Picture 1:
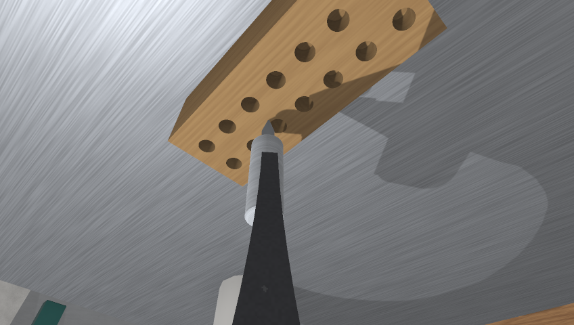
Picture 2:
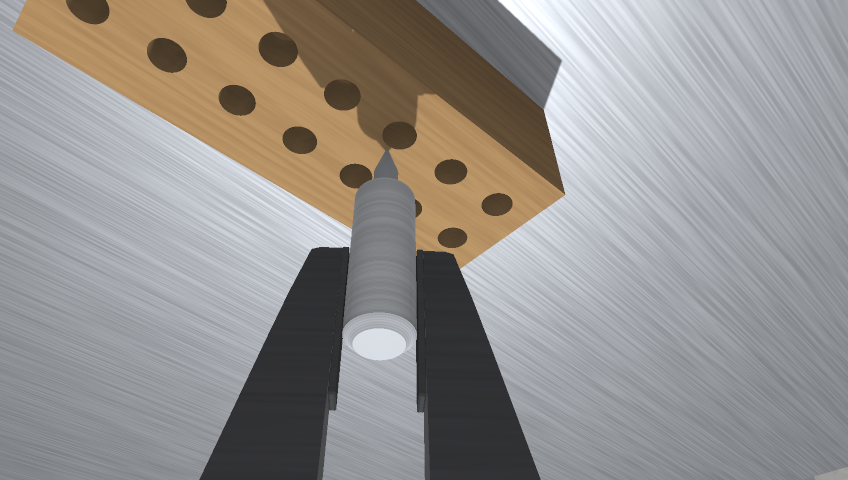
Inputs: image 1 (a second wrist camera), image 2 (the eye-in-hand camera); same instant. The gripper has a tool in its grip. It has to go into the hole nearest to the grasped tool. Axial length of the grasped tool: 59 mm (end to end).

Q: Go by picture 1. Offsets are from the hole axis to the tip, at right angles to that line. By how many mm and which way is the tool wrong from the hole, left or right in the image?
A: 4.8 mm left

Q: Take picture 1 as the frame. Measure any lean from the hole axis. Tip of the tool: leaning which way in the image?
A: Left

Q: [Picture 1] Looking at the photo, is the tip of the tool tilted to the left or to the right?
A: To the left.

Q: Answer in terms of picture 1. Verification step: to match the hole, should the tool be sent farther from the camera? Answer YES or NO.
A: YES

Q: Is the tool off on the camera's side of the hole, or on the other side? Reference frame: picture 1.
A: the camera's side
